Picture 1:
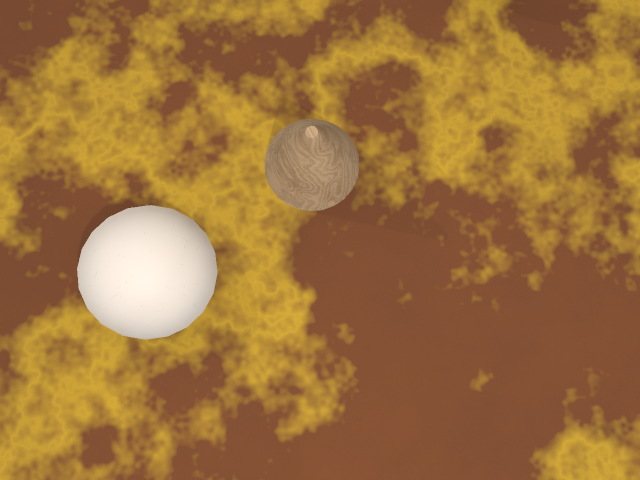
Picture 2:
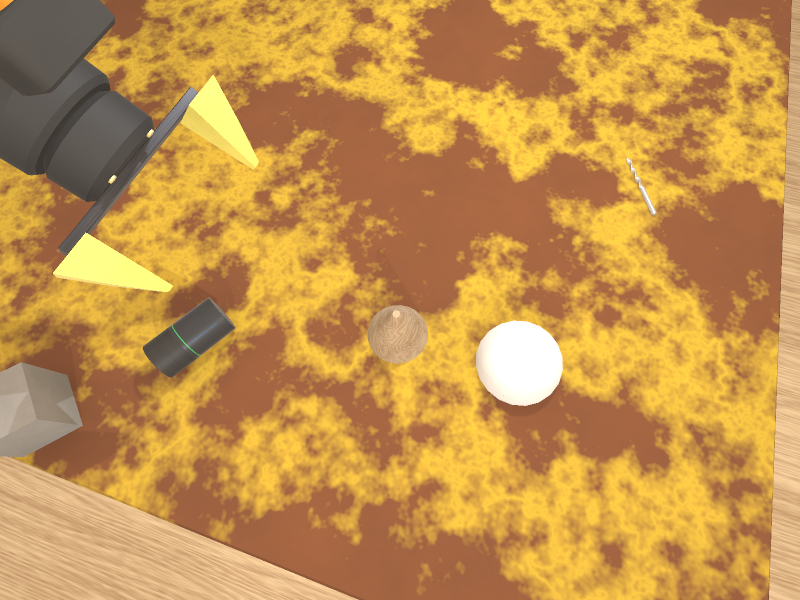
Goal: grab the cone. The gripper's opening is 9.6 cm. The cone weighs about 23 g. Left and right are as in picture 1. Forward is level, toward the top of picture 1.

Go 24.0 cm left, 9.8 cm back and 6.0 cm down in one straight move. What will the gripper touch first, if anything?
Nothing
